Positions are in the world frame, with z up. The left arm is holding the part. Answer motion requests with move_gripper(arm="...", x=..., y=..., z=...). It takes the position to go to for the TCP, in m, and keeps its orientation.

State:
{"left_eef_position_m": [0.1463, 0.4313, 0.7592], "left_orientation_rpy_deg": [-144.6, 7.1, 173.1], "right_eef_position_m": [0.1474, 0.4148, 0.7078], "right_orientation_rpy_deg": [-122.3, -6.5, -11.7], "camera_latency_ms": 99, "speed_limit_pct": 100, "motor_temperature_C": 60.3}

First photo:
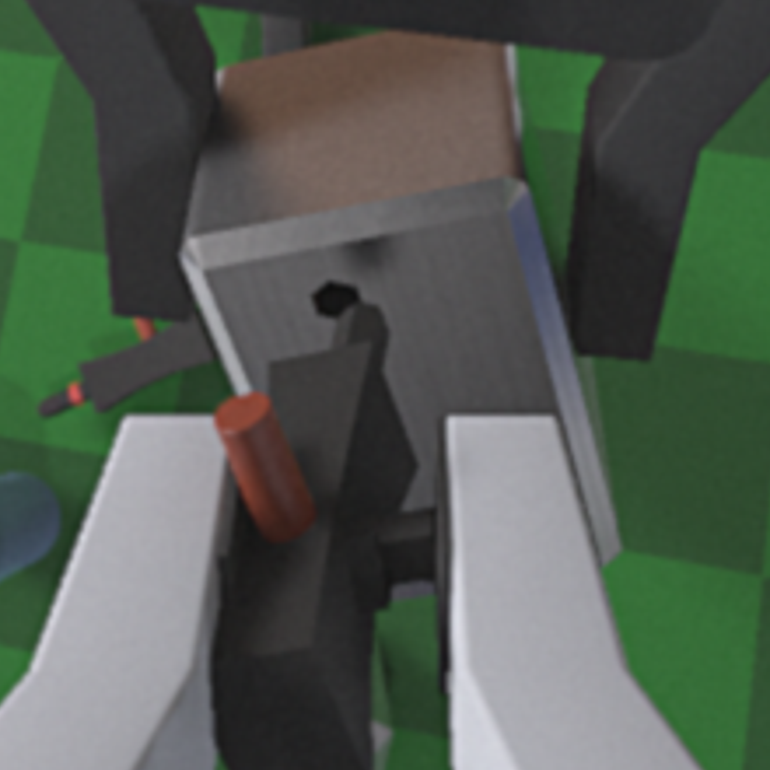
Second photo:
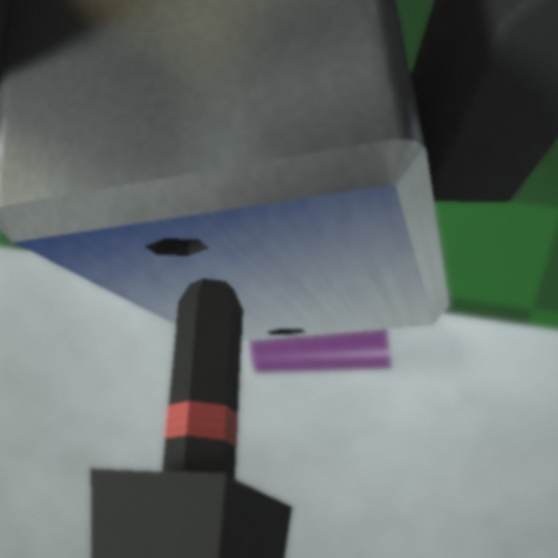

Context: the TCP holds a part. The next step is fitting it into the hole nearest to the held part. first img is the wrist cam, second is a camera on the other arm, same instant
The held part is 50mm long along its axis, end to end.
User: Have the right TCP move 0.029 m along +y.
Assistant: move_gripper(arm="right", x=0.1474, y=0.4438, z=0.7078)
